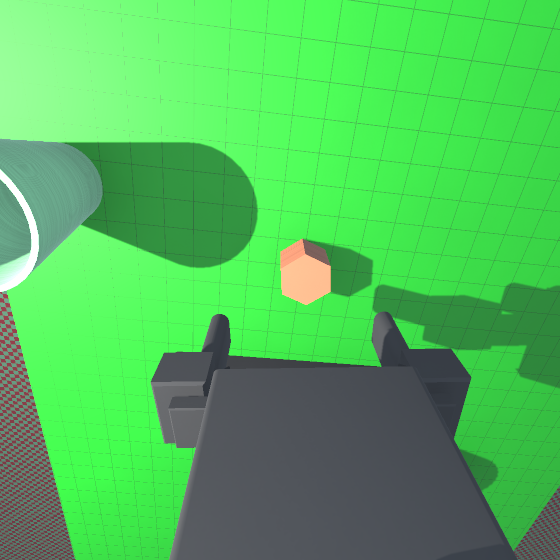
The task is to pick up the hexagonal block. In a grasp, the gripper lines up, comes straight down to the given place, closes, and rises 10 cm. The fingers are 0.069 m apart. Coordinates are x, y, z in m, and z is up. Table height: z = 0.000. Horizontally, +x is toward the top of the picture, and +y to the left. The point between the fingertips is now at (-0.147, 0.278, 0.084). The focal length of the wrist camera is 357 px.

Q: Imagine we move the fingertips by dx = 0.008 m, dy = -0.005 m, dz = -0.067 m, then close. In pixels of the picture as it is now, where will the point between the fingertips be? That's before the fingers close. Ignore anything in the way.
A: (303, 260)

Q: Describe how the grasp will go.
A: It's held firmly, and lifts cleanly.

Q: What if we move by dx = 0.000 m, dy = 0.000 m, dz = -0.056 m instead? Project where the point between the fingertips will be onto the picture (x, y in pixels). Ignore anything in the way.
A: (296, 279)

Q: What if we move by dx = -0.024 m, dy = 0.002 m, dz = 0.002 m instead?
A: (295, 371)
